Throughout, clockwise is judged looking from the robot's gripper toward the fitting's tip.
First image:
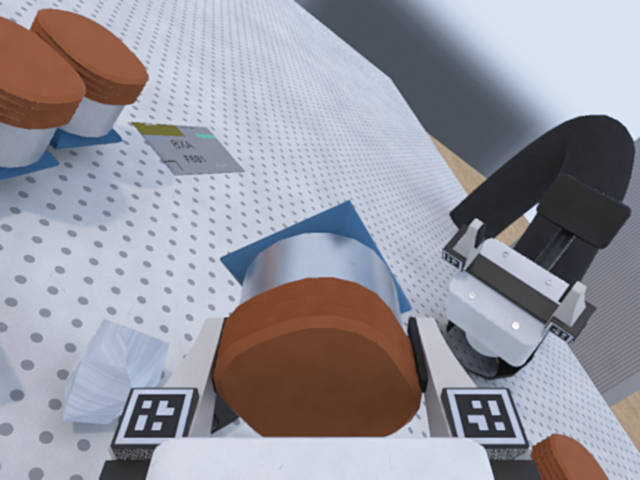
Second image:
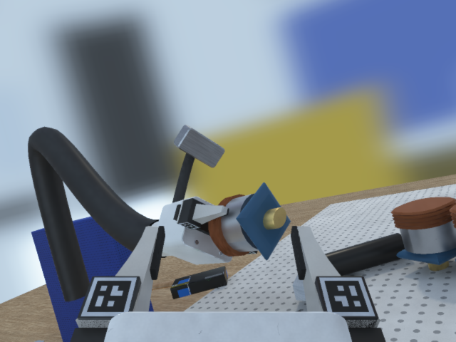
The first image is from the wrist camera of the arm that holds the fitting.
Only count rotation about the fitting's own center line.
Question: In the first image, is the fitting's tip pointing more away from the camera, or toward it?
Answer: Away

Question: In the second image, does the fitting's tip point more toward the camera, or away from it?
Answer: Toward

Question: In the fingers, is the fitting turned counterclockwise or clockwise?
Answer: Counterclockwise

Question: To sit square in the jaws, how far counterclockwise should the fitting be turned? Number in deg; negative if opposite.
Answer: -28
